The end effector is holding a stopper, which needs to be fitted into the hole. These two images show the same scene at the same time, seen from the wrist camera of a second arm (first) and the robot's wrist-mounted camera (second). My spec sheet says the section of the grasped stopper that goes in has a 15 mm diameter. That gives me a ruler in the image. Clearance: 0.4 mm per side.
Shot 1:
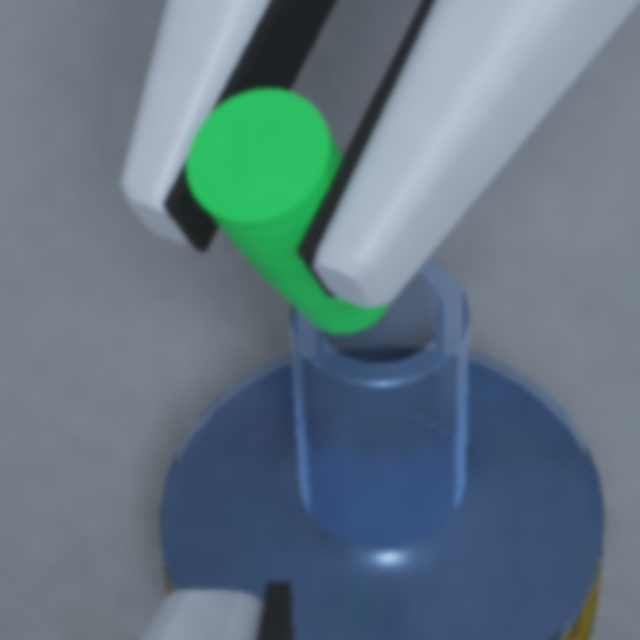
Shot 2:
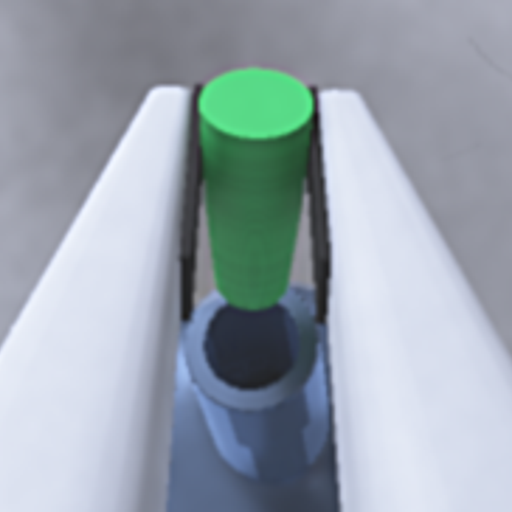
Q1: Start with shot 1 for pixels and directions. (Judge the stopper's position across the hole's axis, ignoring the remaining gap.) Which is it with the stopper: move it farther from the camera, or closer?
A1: Move it farther from the camera, 4.4 mm.
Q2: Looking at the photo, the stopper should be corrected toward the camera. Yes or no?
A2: No
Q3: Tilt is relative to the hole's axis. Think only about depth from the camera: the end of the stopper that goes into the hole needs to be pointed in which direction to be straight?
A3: Toward the camera
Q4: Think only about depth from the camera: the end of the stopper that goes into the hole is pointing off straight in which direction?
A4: Away from the camera
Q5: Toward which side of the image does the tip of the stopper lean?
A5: Right
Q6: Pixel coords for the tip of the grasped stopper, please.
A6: [347, 288]
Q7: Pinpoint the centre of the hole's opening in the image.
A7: [379, 312]
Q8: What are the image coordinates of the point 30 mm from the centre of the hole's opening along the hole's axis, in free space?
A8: [376, 148]
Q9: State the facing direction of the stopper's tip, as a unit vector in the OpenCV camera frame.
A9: [0.21, 0.40, 0.89]
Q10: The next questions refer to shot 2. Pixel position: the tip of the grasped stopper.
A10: [251, 280]
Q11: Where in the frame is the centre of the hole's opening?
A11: [251, 341]
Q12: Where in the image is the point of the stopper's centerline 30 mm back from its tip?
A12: [255, 129]
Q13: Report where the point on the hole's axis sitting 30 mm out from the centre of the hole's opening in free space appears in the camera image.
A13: [230, 257]
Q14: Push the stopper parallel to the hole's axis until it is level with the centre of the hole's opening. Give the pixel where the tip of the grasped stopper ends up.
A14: [258, 307]
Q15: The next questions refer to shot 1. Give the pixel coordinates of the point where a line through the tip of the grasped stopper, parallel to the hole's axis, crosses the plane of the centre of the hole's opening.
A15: [348, 341]
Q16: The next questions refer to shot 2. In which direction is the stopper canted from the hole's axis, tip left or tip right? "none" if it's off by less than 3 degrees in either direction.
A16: left
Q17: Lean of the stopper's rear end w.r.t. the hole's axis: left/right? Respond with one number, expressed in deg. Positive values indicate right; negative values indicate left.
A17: 10
